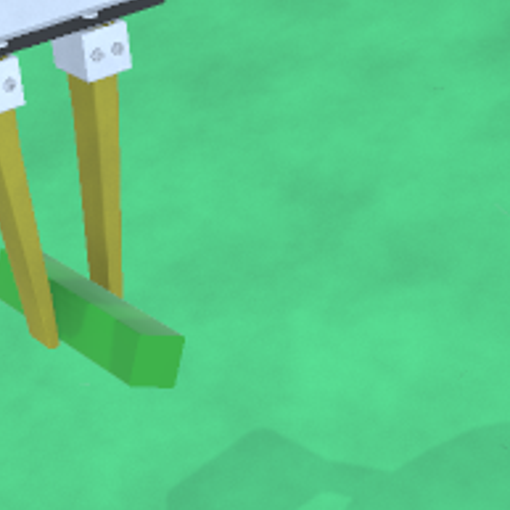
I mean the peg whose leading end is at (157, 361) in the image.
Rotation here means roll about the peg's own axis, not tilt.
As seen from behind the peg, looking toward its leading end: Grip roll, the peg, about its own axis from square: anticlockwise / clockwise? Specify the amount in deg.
anticlockwise, 23°
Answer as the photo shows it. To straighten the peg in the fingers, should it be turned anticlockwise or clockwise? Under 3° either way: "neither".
anticlockwise
